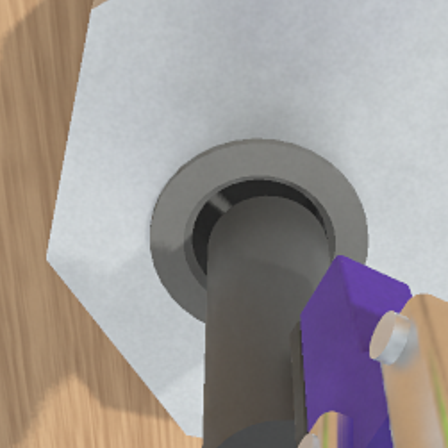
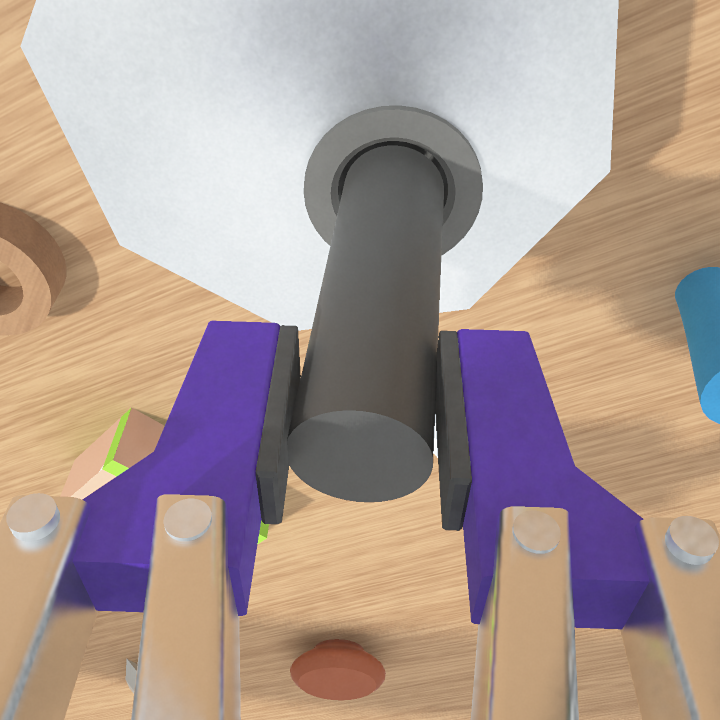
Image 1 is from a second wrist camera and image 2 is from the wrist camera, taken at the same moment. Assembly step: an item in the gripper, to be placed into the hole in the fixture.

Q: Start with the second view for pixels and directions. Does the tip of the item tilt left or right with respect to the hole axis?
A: Right
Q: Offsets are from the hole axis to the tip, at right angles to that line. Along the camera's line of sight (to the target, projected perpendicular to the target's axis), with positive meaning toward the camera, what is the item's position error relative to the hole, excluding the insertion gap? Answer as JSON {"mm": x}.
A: {"mm": 1.4}
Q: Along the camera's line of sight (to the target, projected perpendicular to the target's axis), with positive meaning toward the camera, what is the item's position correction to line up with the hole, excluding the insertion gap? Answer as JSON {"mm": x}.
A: {"mm": -1.4}
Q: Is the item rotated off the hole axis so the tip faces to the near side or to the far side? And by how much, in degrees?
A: 1 degree to the near side
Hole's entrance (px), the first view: (259, 245)
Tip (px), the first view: (268, 252)
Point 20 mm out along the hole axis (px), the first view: (261, 317)
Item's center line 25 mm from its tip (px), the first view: (273, 333)
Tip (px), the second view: (393, 191)
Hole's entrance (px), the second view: (392, 195)
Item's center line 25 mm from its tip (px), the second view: (382, 277)
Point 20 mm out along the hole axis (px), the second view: (393, 259)
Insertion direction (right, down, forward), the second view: [0.03, -0.69, 0.73]
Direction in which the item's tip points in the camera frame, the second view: [0.10, -0.70, 0.70]
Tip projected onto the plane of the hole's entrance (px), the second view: (393, 188)
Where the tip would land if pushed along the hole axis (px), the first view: (268, 249)
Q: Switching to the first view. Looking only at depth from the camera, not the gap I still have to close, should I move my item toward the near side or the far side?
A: Toward the near side.
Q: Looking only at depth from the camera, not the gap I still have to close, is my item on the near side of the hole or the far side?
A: It's on the far side.
